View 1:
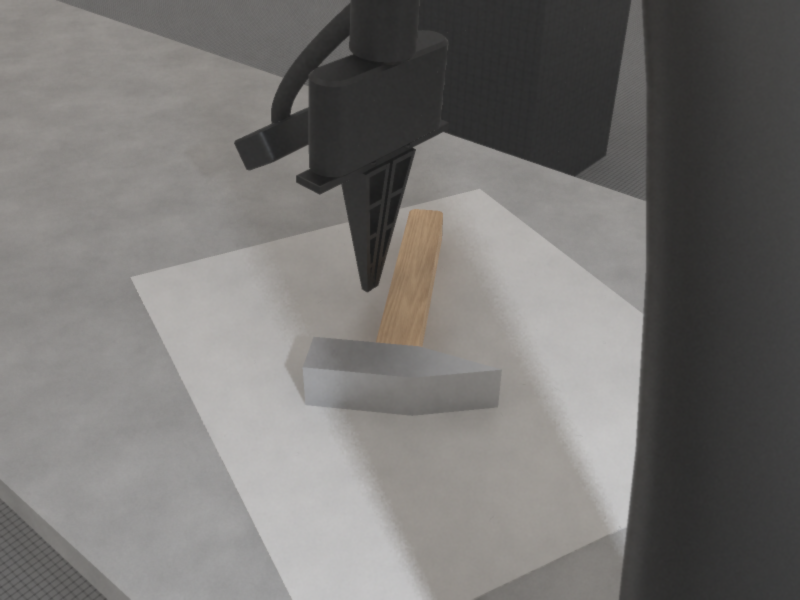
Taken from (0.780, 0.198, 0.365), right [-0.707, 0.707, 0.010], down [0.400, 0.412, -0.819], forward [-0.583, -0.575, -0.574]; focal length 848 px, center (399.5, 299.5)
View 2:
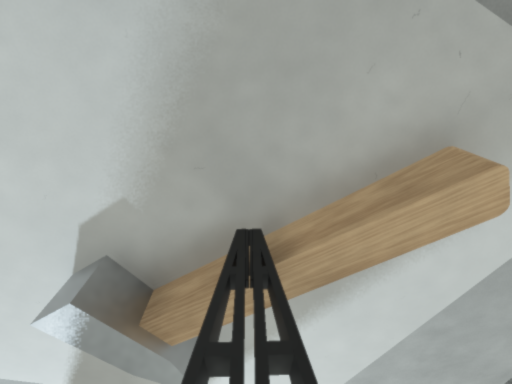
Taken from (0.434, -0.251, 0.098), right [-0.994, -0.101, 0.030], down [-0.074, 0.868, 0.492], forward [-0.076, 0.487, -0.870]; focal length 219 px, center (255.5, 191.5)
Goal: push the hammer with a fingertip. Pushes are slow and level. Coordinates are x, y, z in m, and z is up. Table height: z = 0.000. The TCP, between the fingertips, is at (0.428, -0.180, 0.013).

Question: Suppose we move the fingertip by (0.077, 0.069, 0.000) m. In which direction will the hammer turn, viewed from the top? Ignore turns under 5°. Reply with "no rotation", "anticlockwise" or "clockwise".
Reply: anticlockwise
